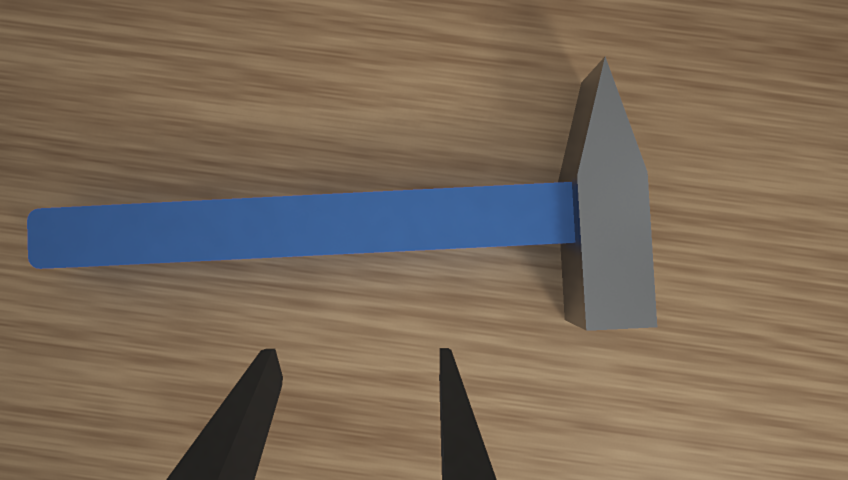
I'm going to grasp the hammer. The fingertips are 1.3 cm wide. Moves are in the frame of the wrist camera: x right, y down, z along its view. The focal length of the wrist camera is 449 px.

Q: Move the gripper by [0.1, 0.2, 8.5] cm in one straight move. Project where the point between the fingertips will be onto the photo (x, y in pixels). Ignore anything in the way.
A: [388, 315]

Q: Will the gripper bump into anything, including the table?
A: No.

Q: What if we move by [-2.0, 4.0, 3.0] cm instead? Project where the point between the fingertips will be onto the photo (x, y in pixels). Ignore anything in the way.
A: [308, 464]

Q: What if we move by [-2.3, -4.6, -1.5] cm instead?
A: [245, 170]

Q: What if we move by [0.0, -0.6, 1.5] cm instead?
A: [366, 325]

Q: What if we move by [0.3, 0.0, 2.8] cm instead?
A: [380, 338]
